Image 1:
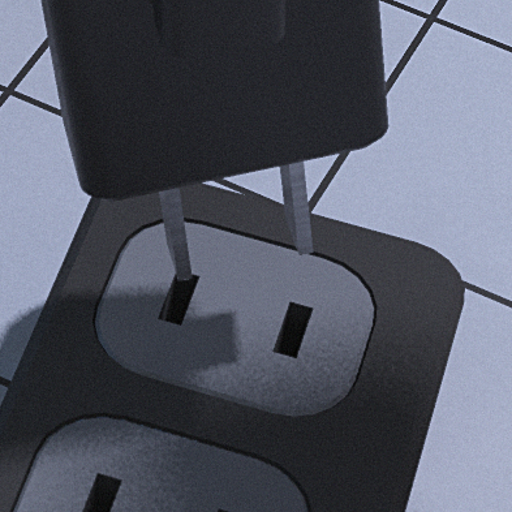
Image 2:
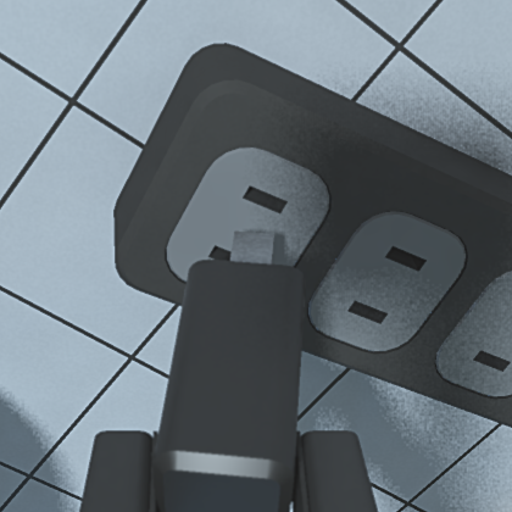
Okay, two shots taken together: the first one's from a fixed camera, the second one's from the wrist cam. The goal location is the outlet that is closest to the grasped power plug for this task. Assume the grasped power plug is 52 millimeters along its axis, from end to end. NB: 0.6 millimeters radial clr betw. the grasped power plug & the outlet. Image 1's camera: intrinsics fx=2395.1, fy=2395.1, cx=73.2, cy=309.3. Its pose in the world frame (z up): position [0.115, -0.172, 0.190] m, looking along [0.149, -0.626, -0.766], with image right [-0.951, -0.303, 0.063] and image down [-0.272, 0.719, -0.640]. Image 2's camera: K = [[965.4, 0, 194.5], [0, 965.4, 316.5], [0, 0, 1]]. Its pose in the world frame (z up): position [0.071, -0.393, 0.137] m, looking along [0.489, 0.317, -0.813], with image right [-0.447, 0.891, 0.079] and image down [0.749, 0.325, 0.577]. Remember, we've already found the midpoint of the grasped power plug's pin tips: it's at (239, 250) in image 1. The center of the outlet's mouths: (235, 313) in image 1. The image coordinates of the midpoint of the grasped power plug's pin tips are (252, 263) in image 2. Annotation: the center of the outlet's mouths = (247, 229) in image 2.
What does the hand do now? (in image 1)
Tilt the grasped power plug's rear end 13.4° right and 7.6° to the near side, pivoting on its leading end. Turn it 26.9° clockwise, as seen from its rear end. Move the grasped power plug 0.7 mm right. Then push it straight in.
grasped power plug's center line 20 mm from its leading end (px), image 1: (219, 94)
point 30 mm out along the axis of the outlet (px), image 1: (271, 116)
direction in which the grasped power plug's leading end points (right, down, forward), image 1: [0.14, 0.75, 0.64]
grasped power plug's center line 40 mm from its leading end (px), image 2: (229, 462)
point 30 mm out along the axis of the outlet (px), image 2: (272, 332)
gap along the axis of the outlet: 9.9 mm
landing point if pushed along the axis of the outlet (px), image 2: (245, 233)
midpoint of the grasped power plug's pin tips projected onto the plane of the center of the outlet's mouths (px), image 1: (229, 312)
